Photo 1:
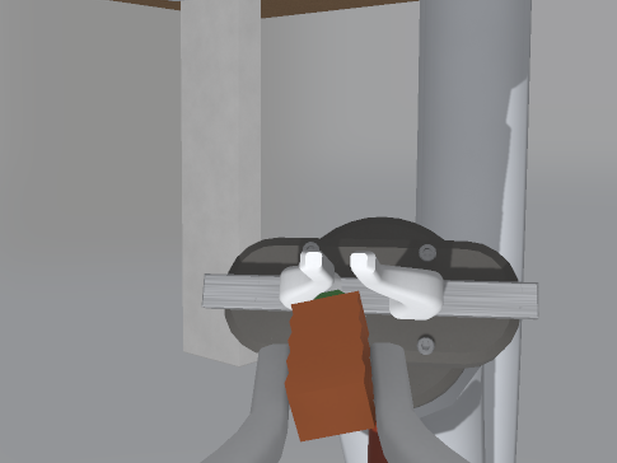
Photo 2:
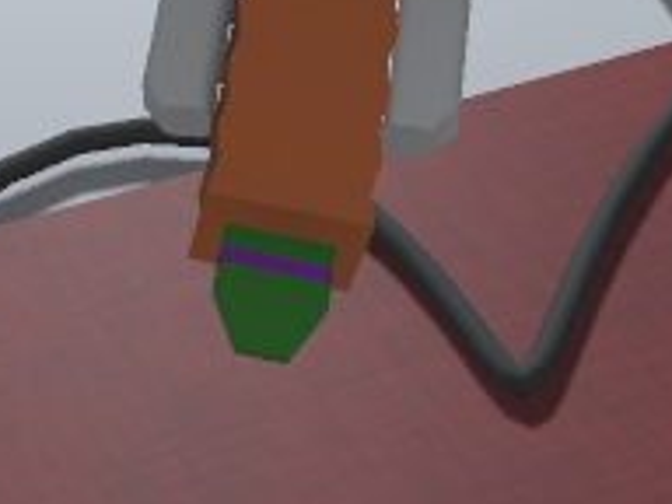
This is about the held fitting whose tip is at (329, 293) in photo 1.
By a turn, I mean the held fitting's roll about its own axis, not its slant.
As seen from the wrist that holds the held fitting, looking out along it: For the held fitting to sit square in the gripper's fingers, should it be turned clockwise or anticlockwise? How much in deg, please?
clockwise, 12°
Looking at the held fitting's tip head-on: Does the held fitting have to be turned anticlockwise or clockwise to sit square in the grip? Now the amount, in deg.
anticlockwise, 12°
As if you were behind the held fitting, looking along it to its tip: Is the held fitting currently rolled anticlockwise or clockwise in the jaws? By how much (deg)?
anticlockwise, 12°
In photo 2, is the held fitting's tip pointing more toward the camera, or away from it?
toward
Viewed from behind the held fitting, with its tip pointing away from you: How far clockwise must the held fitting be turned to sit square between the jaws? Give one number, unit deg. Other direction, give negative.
12
